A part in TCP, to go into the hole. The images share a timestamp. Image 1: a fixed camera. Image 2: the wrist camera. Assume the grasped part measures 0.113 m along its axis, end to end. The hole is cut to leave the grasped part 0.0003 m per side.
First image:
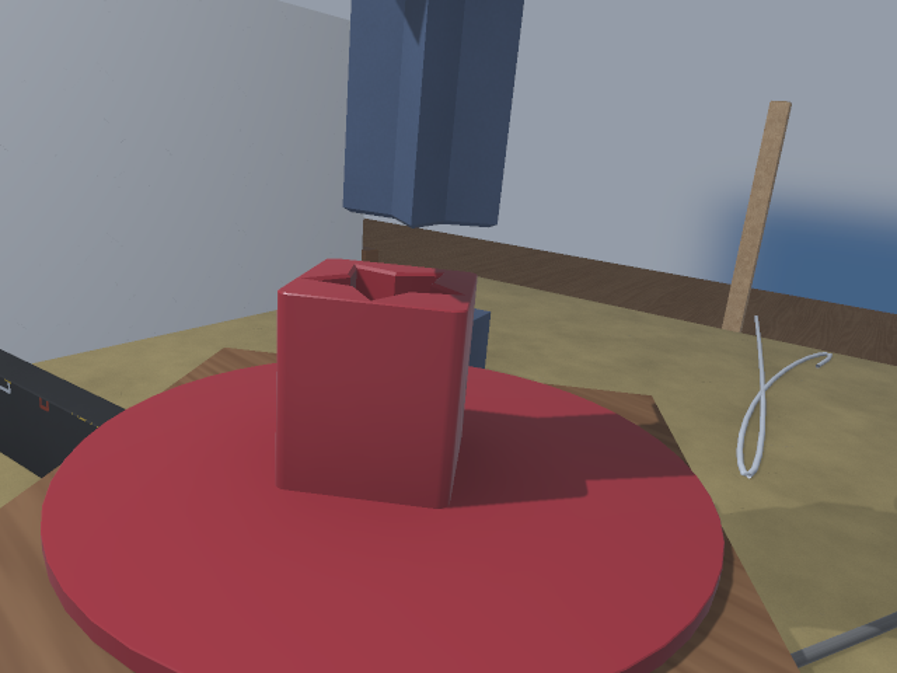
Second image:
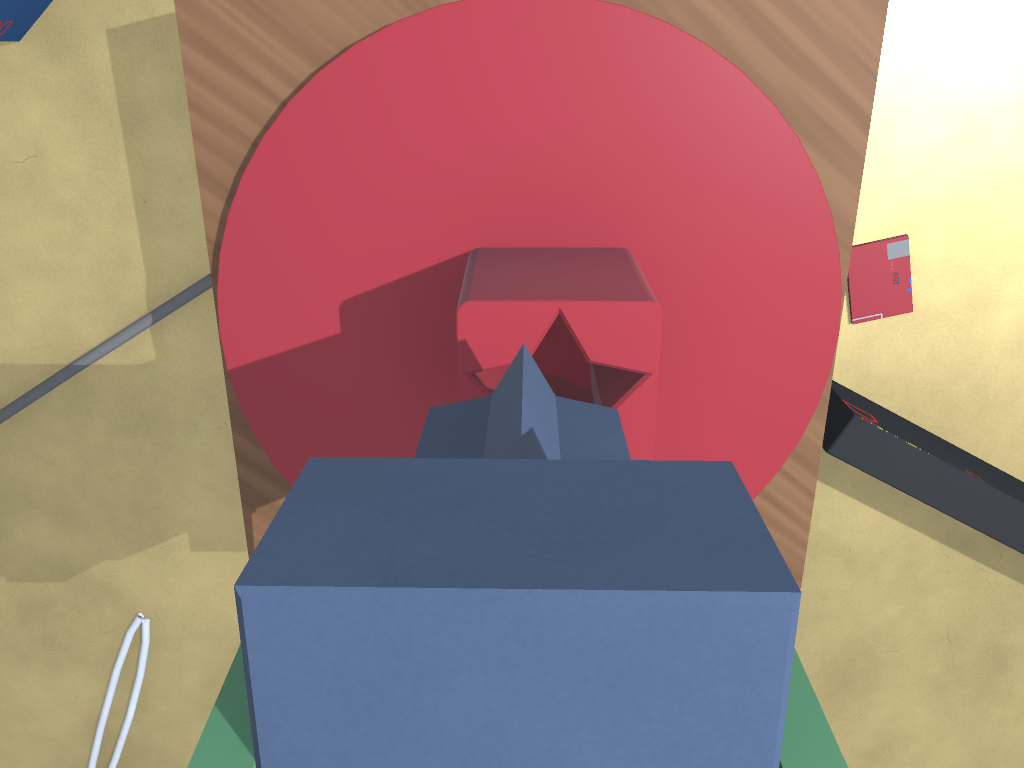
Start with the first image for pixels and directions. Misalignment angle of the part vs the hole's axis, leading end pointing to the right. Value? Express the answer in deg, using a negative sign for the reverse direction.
0
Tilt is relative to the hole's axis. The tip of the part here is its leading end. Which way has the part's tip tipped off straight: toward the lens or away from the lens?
Away from the lens, by 3°.
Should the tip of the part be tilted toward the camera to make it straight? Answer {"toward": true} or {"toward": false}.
{"toward": true}
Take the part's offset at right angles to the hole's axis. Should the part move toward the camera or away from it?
away
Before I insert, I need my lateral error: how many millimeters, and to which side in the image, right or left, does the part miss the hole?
8.8 mm, right
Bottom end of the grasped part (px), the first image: (422, 216)
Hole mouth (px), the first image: (388, 281)
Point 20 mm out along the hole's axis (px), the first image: (392, 213)
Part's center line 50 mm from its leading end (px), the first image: (438, 27)
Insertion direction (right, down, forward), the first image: [-0.09, 0.95, 0.29]
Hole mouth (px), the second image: (557, 401)
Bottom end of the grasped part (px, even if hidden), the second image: (523, 434)
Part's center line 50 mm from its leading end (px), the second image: (521, 540)
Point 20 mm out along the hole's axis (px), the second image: (560, 434)
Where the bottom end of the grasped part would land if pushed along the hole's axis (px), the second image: (522, 401)
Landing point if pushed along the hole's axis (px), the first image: (417, 284)
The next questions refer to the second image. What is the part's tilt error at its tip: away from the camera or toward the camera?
The tip is off by 3° away from the camera.
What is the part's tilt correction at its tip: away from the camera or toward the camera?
The tip needs 3° toward the camera.
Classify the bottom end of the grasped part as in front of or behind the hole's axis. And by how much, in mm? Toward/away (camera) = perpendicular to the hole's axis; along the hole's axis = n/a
In front, 0.8 mm
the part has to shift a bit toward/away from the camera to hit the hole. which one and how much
away, 0.8 mm
